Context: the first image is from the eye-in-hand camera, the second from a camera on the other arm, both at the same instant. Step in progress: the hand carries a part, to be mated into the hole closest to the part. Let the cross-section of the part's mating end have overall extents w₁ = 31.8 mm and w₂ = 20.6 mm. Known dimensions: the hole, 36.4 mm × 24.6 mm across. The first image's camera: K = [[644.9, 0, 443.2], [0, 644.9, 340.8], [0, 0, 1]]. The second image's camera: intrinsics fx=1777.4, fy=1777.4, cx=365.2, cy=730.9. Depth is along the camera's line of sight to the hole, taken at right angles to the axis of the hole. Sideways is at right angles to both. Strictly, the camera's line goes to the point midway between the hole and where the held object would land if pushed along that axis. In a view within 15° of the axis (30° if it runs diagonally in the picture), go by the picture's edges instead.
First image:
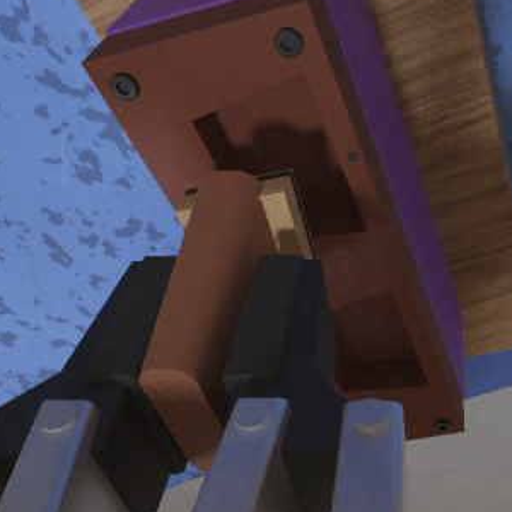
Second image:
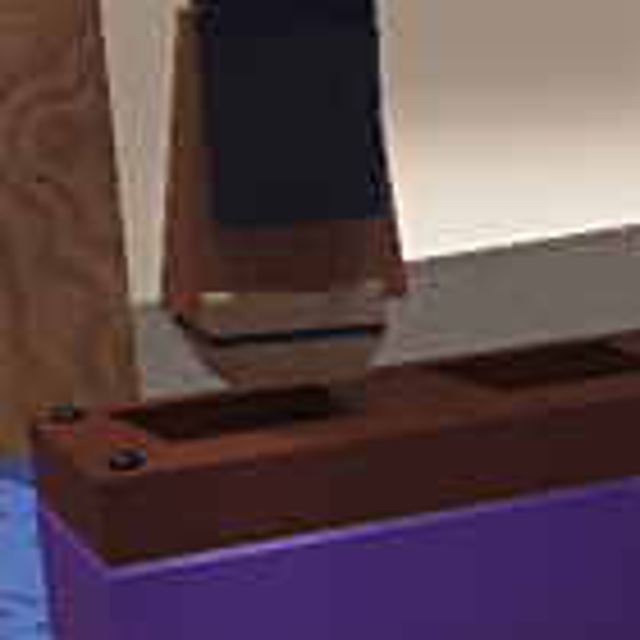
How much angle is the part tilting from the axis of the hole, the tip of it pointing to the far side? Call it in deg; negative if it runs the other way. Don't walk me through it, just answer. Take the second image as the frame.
2

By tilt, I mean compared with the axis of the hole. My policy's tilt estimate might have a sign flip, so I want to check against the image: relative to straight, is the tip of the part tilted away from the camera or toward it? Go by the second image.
The tip is tilted away from the camera.

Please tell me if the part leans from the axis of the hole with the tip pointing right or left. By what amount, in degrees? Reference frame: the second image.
left, 1 degree

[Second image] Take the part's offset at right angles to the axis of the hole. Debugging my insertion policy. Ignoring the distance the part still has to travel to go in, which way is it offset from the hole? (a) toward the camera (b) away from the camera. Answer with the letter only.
a

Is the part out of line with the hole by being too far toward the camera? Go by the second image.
Yes

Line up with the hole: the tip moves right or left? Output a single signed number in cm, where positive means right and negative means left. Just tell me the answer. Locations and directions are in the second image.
-0.81

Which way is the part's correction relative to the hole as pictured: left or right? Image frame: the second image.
Left

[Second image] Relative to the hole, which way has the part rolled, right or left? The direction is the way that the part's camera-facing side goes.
left

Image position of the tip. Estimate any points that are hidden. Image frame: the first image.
x=268, y=222

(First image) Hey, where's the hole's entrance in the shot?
x=282, y=172

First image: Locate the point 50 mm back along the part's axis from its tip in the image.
x=197, y=416

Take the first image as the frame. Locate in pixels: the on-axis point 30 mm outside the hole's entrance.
x=253, y=264

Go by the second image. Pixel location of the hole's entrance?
x=238, y=412

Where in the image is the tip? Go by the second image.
x=288, y=372

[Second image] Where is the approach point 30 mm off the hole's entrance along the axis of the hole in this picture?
x=222, y=212

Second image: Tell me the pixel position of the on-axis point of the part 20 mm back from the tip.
x=281, y=238

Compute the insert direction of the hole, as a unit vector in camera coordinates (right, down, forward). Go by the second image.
[0.05, 0.91, 0.40]

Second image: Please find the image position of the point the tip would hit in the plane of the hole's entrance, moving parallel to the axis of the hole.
x=290, y=412

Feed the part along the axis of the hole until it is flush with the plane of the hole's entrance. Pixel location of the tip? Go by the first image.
x=273, y=205

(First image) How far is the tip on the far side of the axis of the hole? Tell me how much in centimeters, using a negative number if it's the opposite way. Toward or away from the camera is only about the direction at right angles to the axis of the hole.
0.85

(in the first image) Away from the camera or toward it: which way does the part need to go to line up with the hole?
toward
